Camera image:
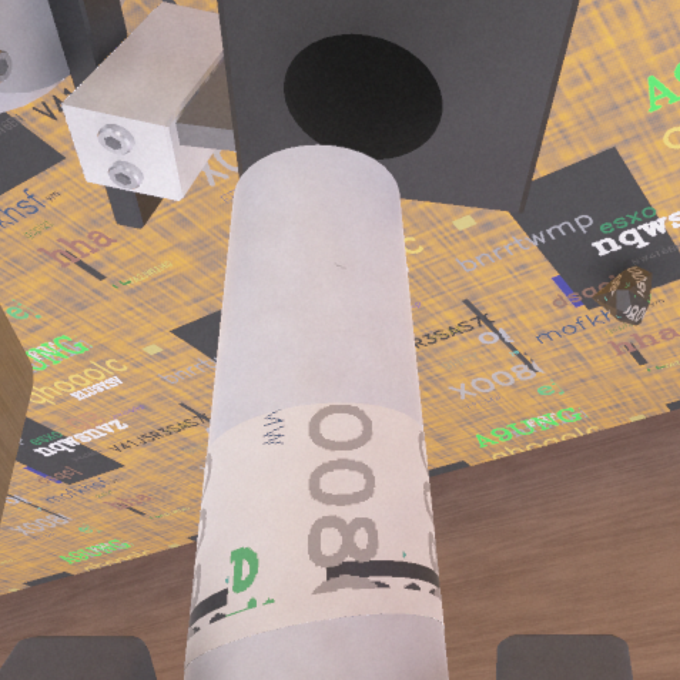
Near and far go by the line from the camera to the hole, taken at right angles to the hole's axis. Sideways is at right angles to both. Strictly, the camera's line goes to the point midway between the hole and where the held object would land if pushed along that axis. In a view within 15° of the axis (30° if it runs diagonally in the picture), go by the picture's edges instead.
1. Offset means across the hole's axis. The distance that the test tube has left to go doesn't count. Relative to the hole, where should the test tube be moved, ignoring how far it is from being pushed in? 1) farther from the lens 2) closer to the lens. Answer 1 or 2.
2
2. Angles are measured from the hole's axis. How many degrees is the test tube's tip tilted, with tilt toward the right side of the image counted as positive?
-11°
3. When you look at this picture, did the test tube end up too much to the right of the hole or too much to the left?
left
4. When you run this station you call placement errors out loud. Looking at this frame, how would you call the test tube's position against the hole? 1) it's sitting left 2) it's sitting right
1
